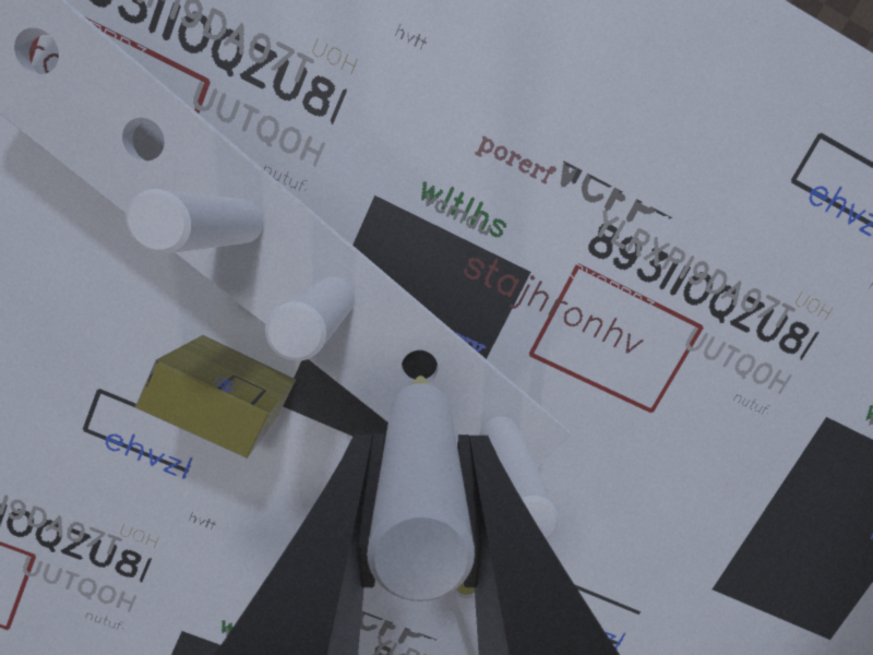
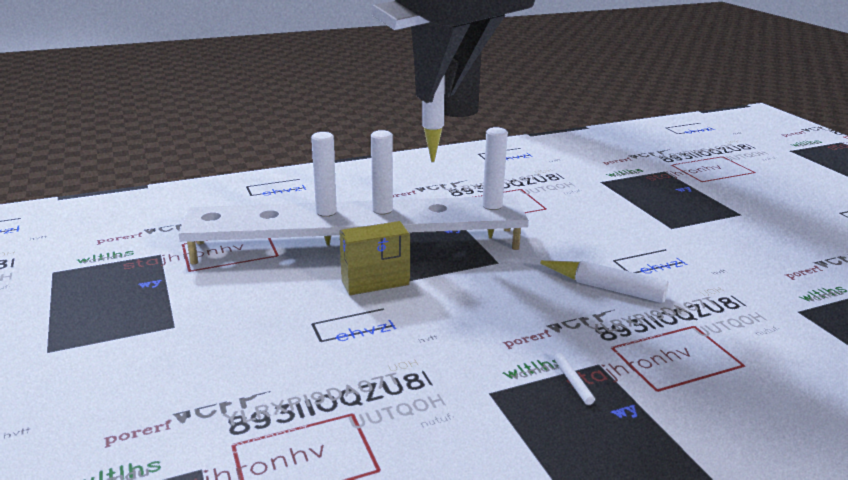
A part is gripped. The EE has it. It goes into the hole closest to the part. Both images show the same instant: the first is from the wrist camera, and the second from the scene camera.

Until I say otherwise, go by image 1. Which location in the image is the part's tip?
(420, 380)

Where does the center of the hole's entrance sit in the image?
(419, 367)

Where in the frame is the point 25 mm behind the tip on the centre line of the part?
(420, 413)

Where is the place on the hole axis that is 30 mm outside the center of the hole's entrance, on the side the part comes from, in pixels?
(419, 399)

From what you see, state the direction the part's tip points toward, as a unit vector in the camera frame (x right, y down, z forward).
[-0.03, -0.19, 0.98]

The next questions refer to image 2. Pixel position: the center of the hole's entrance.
(437, 208)

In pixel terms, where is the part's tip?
(432, 162)

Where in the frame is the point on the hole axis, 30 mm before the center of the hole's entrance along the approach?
(439, 165)

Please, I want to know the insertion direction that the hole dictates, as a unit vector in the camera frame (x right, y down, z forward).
[-0.01, 0.89, 0.46]

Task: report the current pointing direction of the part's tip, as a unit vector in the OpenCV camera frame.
[0.00, 0.89, 0.45]

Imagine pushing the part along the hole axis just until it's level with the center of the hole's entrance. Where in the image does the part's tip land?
(431, 205)

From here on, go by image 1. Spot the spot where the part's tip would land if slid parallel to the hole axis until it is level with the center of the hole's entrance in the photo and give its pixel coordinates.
(420, 351)

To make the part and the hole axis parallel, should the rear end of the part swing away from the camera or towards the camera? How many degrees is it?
1° away

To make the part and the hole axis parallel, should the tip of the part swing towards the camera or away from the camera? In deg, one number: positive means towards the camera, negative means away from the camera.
1

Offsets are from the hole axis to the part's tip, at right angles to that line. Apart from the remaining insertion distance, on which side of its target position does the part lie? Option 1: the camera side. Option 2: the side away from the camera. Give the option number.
1

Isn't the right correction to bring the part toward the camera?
No
